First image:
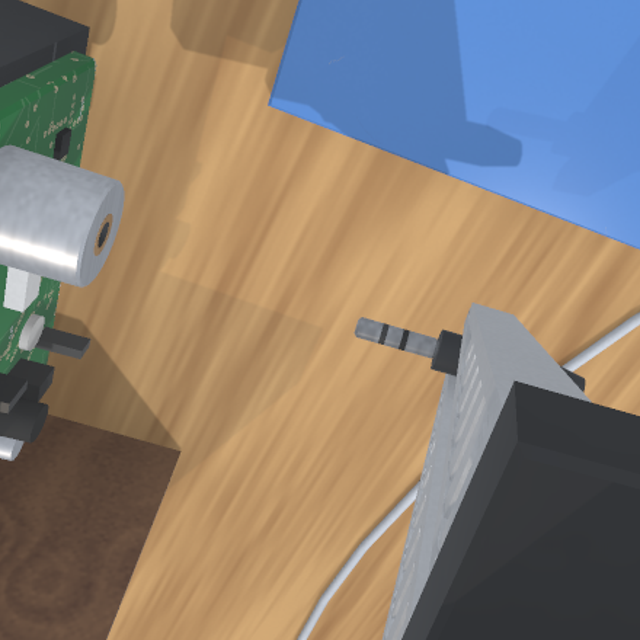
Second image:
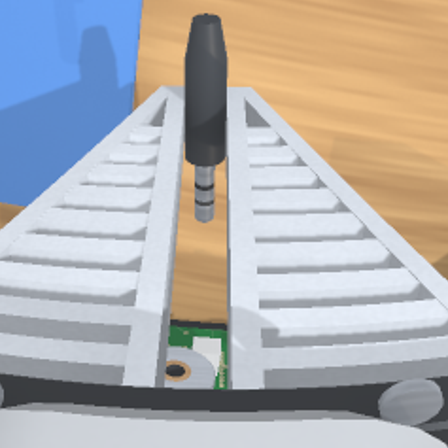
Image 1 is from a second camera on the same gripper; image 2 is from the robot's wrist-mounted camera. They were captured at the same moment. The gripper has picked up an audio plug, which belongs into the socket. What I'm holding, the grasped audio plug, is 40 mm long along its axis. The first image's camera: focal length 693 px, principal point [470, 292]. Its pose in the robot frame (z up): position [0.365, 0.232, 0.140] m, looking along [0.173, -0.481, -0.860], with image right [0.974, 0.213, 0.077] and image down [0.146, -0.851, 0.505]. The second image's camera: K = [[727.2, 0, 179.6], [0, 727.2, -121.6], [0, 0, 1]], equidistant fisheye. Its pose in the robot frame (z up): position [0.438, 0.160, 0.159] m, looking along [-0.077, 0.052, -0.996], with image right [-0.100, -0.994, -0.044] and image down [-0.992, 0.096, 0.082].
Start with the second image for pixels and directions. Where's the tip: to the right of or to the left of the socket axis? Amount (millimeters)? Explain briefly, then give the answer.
Tip at [204, 218], socket at [175, 370]
Gap along the axis ≈ 40.5 mm
Pushed straight in, it lands at [183, 374]
Its miss has a component of 9.0 px right
Scale that way ≈ 4.86 px/mm
Offset = 9.0 / 4.86 = 1.9 mm
So: Right, 1.9 mm

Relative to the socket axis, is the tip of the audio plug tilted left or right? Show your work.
Tip at [204, 218]
30 mm back along its center line: [205, 74]
If it were straight, that would be at [222, 67]
The difference has a component of 15.5 px left
At about 6.02 px/mm, that's 15.5 / 6.02 = 2.6 mm
Its tail end leans asin(2.6 / 30) = 5° that way, so its tip points right
So: Right

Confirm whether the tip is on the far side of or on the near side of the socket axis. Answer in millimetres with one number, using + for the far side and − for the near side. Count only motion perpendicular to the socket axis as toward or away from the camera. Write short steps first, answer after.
The second image: tip at [204, 218], socket at [175, 370]
The first image: tip at [356, 326], socket at [103, 234]
Let g be the gap along the axis, d the offset away from the second image's camera, and s the offset to the right in the second image
s ≈ 1.9 mm
In the second image it looks 28.7 mm out along the axis: 0.73 g + 0.69 d - 0.01 s = 28.7
In the first image it looks 39.5 mm out along the axis: 0.98 g + 0.19 d + 0.11 s = 39.5
Solving: g = 40.3 mm, d = -1.0 mm
So: -1.0

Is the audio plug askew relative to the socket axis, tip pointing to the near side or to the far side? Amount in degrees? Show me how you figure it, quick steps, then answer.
Tip at [204, 218]
30 mm back along its center line: [205, 74]
If it were straight, that would be at [222, 67]
The difference has a component of 6.7 px to the near side
At about 2.01 px/mm, that's 6.7 / 2.01 = 3.3 mm
Its tail end leans asin(3.3 / 30) = 6° that way, so its tip points to the far side
So: Far side, 6 deg
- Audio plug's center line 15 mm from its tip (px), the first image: [442, 350]
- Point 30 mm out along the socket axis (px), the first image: [298, 295]
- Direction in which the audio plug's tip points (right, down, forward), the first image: [-0.95, -0.28, -0.13]
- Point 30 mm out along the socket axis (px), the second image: [188, 260]
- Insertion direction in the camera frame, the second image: [-0.09, 0.99, 0.09]
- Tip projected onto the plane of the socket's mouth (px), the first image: [98, 247]
